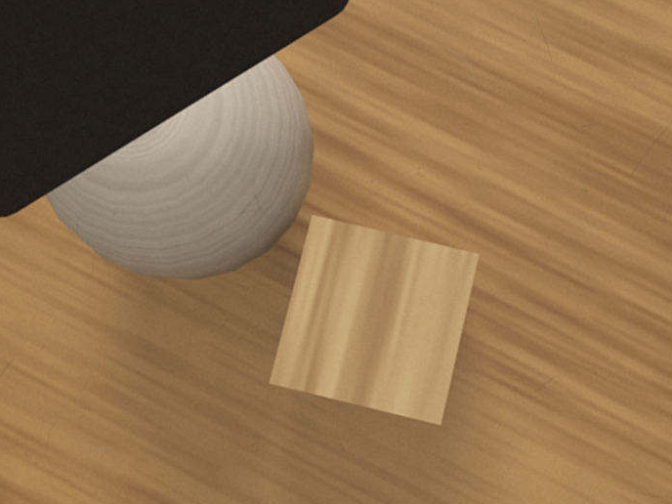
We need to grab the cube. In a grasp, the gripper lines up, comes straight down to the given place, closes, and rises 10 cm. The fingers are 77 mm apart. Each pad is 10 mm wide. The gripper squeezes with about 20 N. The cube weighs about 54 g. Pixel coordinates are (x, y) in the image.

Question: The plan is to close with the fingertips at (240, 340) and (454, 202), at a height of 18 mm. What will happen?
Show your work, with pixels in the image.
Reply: Way in: clear.
The fingers overlap it by 27 mm from their tips.
They meet a corner or a slope.
That's too steep for friction to hold.
Answer: It slips out as the fingers close.
